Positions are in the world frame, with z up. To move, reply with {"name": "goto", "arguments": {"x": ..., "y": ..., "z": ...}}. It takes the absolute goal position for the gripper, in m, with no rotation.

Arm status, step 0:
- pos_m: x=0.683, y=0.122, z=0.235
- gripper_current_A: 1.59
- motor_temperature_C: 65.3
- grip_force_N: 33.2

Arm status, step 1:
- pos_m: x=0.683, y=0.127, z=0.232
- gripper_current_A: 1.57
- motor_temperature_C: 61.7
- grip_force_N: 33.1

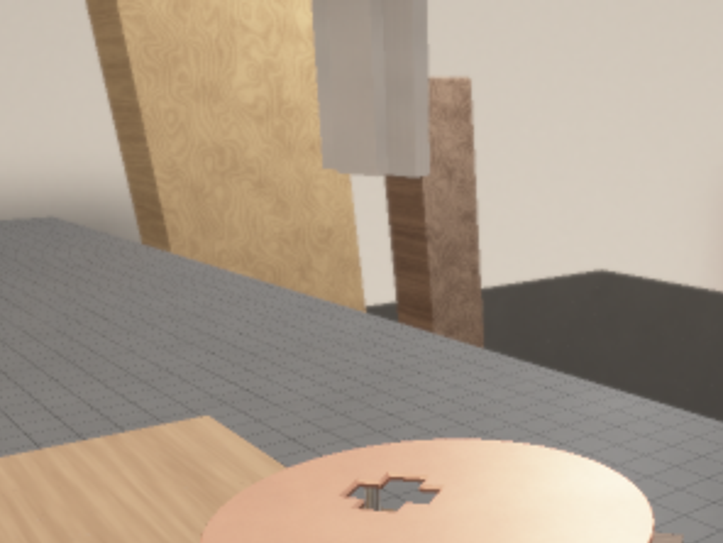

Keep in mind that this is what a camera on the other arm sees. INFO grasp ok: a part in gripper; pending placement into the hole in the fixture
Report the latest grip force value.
33.1 N
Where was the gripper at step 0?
x=0.683, y=0.122, z=0.235
